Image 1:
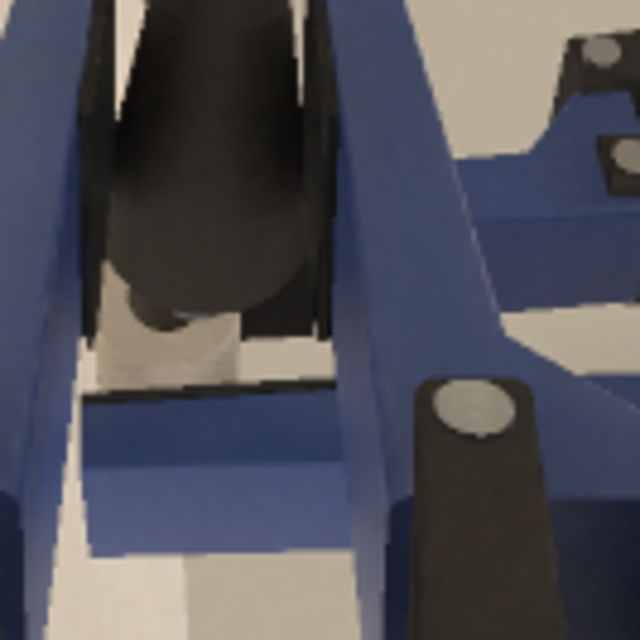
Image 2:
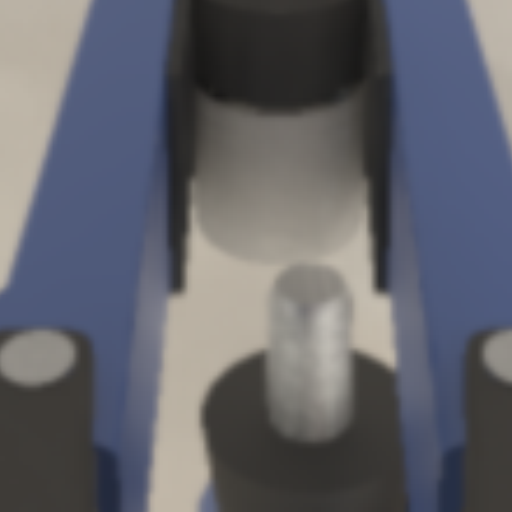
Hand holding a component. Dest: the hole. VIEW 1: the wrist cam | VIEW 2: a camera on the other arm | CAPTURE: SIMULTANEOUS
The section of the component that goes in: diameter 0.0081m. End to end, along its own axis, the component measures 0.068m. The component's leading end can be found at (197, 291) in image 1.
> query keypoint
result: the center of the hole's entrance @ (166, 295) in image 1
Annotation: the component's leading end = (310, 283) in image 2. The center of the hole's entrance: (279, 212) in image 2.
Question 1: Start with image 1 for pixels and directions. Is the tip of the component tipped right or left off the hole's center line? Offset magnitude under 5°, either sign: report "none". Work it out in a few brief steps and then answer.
Tip at (197, 291)
30 mm back along its center line: (211, 120)
If it were straight, that would be at (197, 120)
The difference has a component of 13.5 px right
At about 10.83 px/mm, that's 13.5 / 10.83 = 1.2 mm
Its rear end leans asin(1.2 / 30) = 2° that way, so its tip points left
So: none
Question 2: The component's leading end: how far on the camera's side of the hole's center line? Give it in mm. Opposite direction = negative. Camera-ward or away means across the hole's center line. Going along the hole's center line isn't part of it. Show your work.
Image 1: tip at (197, 291), hole at (166, 295)
Image 2: tip at (310, 283), hole at (279, 212)
Let g be the gap along the axis, d the offset away from image 1's camera, and s the offset to the right in image 1
s ≈ 3.3 mm
In image 1 it looks 0.3 mm out along the axis: 0.5 g + 0.87 d - 0.01 s = 0.3
In image 2 it looks 6.4 mm out along the axis: 0.82 g + 0.03 d + 0.57 s = 6.4
Solving: g = 5.6 mm, d = -2.8 mm
So: 2.8
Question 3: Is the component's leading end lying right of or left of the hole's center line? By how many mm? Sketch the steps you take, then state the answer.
Tip at (197, 291), hole at (166, 295)
Gap along the axis ≈ 5.6 mm
Pushed straight in, it lands at (197, 319)
Its miss has a component of 30.5 px right
Scale that way ≈ 9.38 px/mm
Offset = 30.5 / 9.38 = 3.3 mm
So: right, 3.3 mm
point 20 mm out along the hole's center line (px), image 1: (164, 189)
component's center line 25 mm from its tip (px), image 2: (310, 505)
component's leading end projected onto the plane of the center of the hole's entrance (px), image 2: (310, 232)
